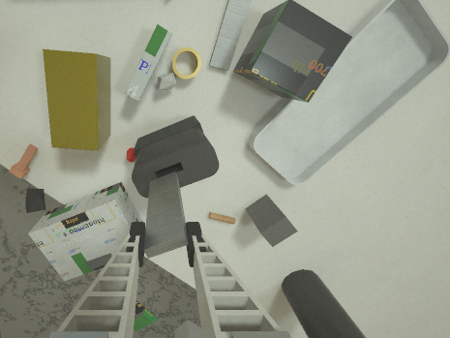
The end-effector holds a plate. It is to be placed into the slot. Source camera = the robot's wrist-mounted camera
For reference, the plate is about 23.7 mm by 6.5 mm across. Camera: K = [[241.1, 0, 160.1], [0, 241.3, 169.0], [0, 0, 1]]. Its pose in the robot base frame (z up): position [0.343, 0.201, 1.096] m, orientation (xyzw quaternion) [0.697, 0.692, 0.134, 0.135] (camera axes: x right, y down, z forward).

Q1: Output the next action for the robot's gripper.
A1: Move the plate 5 mm right and 4 mm to the near side. Then slide it straight in.

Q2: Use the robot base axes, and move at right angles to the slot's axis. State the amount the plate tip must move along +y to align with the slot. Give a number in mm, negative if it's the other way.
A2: 4

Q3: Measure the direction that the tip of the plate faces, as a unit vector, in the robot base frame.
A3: [0.00, 0.00, -1.00]

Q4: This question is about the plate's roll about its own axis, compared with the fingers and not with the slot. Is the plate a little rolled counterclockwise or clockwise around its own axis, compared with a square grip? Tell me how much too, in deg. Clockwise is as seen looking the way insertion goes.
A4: counterclockwise, 24°

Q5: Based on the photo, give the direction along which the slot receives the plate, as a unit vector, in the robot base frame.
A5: [0.00, 0.00, -1.00]

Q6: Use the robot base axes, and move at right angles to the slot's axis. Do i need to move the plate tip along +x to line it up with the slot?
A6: no

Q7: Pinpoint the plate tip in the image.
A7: [164, 179]

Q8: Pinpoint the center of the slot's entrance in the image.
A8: [168, 170]

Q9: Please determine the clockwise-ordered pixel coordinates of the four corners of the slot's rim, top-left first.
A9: [154, 172], [180, 162], [183, 169], [157, 179]

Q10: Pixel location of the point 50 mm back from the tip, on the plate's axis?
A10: [165, 210]

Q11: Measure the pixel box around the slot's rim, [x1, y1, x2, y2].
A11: [154, 162, 183, 179]

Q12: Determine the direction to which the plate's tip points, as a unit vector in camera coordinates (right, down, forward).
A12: [0.00, -0.37, 0.93]

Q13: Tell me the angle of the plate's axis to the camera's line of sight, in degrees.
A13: 24°

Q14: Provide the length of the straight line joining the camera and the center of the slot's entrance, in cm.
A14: 21.6 cm

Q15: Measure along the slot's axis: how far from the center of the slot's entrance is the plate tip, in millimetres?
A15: 10 mm

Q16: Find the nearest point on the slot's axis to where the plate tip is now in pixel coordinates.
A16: [169, 175]

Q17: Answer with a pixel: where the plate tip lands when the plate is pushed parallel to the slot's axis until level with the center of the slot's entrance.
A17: [163, 174]
